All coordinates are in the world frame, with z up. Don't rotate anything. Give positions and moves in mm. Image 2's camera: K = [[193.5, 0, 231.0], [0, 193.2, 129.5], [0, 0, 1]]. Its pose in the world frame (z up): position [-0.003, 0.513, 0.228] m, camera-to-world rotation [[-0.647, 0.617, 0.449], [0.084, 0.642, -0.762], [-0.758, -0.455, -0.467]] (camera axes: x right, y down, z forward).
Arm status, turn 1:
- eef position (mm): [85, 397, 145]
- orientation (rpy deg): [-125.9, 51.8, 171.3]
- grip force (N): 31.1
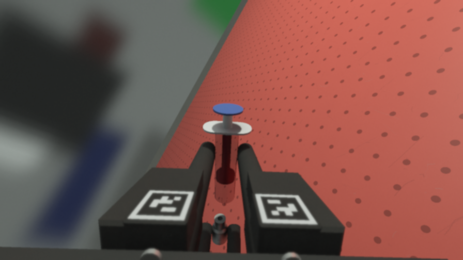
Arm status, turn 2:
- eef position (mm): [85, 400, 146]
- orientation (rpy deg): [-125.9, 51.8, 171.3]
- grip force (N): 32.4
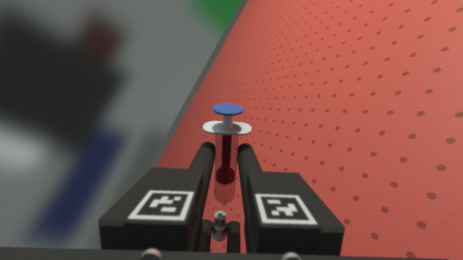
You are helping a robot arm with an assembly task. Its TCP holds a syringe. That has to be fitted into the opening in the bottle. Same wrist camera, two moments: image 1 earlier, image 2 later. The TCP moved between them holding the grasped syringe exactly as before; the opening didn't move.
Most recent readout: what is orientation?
[-125.9, 51.8, 171.3]
